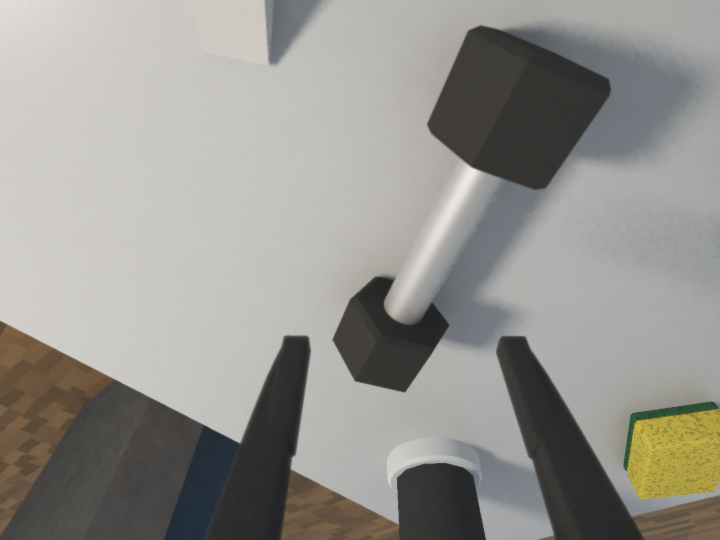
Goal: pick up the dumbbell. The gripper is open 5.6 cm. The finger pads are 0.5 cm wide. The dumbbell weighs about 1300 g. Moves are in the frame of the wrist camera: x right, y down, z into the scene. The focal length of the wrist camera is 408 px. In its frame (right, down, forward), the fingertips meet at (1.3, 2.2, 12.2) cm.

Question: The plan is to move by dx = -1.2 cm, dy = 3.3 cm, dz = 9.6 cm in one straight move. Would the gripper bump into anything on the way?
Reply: No.

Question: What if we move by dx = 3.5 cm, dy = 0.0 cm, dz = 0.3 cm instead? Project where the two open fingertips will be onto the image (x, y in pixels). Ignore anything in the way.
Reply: (426, 341) and (609, 342)

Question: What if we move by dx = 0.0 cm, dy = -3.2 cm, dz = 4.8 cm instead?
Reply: (324, 246) and (458, 246)
